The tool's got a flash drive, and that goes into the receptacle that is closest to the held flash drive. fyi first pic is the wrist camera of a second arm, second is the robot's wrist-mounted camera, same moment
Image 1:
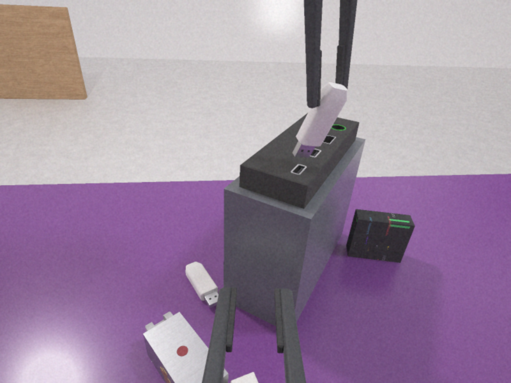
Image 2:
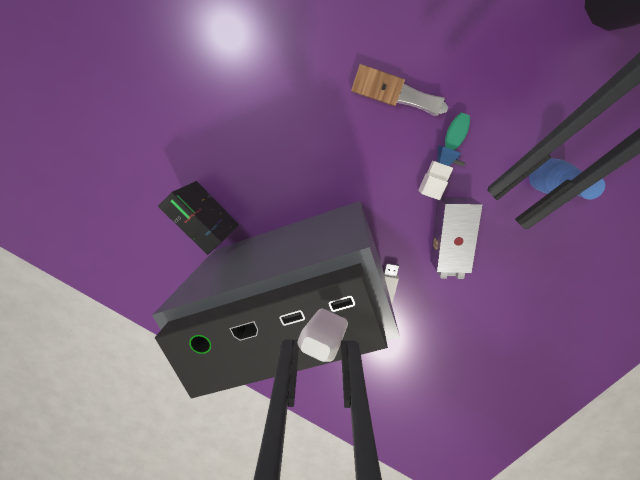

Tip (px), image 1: (300, 155)
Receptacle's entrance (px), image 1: (298, 169)
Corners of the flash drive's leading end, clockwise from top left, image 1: (292, 152), (306, 153), (309, 158), (294, 156)
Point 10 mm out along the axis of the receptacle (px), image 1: (300, 156)
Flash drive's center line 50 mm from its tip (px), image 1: (336, 90)
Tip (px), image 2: (334, 316)
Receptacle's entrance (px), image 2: (341, 303)
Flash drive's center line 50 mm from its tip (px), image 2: (316, 346)
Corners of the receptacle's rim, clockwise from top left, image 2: (330, 303), (350, 297), (353, 304), (332, 310)
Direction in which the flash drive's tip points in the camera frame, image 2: [0.18, -0.04, 0.98]
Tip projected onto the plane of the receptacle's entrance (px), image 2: (334, 308)
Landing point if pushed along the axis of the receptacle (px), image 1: (299, 165)

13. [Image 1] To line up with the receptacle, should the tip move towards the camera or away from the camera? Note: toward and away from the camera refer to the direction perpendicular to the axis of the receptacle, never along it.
Towards

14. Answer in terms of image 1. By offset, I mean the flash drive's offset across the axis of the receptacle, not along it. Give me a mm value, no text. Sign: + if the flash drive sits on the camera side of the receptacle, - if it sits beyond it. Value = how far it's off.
-5

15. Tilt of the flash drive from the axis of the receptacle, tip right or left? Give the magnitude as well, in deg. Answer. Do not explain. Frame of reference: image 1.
Left, 18 degrees

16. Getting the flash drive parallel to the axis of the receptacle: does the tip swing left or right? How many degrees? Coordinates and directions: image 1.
Right, 18 degrees

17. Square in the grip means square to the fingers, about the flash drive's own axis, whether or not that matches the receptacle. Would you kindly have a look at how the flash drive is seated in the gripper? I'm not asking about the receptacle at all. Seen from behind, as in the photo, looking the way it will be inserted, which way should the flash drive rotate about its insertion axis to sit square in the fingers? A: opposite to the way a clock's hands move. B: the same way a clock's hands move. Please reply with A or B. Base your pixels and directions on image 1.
A

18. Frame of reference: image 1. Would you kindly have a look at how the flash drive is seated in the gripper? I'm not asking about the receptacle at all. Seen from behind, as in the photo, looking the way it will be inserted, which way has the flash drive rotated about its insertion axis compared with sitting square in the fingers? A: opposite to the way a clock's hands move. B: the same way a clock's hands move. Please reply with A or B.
B

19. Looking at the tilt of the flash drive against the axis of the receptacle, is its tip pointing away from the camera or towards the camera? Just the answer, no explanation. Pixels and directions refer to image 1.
Away

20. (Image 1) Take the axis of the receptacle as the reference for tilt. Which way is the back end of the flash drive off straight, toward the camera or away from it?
Toward the camera, by 5°.

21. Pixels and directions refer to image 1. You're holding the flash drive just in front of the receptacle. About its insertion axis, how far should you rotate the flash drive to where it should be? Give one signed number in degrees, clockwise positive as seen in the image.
-40°

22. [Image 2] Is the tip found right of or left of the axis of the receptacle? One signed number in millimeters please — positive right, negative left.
-4

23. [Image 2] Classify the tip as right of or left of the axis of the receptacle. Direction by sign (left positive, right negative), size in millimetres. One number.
4
